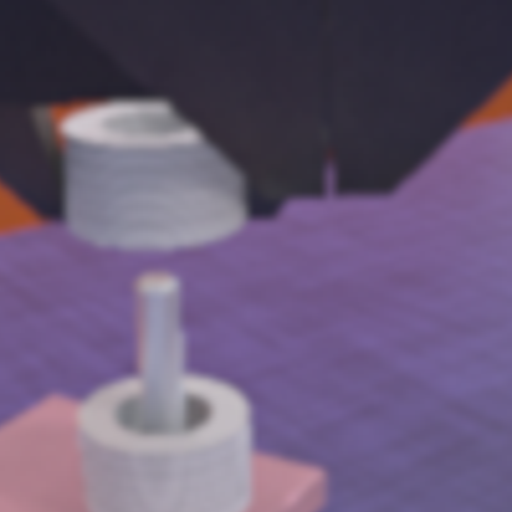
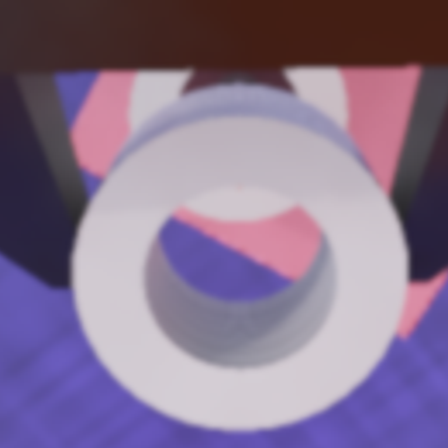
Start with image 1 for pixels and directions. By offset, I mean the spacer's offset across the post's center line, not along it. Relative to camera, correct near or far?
Near
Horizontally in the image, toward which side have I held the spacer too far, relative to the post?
The right.
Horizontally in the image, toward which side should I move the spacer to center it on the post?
The left.
